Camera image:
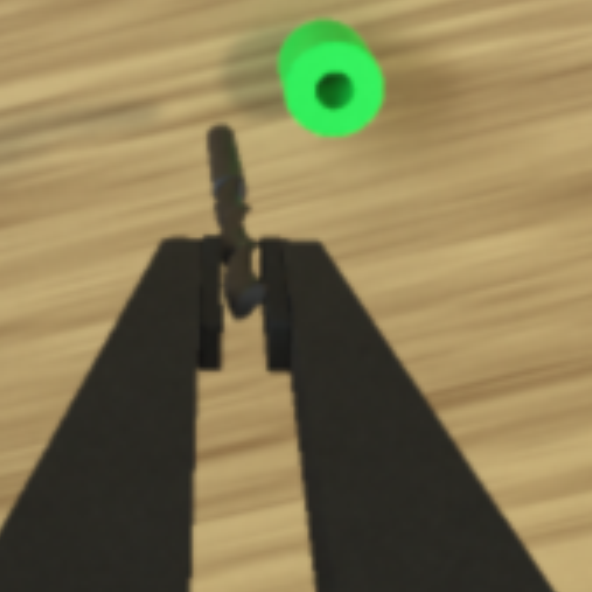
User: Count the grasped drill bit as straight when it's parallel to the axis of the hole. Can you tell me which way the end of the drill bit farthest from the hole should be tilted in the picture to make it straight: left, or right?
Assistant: Left

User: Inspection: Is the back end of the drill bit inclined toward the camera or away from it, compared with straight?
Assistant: The back end is inclined 3° toward the camera.

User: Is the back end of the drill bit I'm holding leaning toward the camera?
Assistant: Yes.

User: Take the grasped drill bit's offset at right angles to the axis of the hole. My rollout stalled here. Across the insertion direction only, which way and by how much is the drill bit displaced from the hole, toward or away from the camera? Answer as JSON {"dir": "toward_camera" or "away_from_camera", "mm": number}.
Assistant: {"dir": "away_from_camera", "mm": 3}

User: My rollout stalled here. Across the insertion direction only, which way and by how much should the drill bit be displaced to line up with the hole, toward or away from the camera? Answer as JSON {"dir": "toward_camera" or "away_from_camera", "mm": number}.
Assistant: {"dir": "toward_camera", "mm": 3}

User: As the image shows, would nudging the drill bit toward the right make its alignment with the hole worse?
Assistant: No
